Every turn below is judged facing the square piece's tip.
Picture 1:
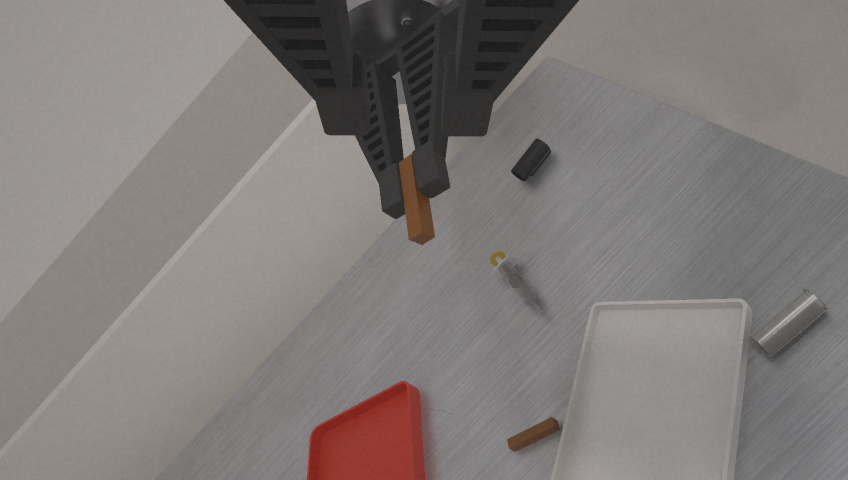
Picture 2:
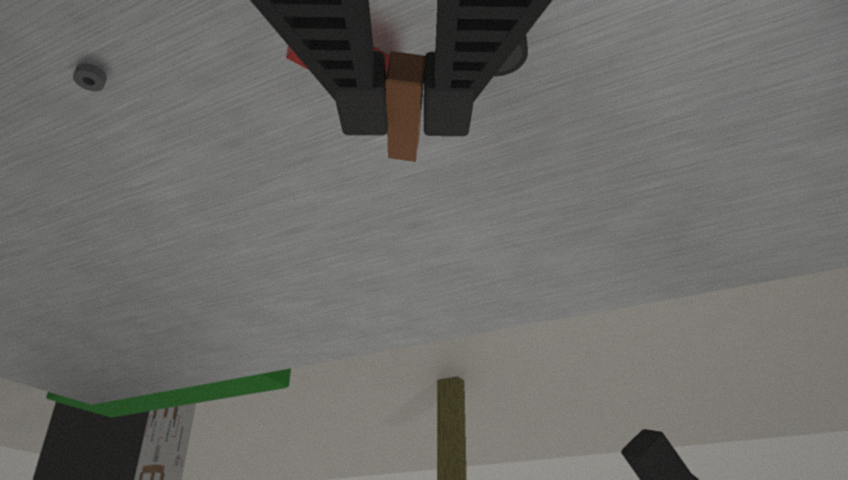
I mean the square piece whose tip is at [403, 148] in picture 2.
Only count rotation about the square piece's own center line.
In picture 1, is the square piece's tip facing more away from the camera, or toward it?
Toward
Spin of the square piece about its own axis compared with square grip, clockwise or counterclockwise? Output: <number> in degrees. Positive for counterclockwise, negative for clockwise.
8
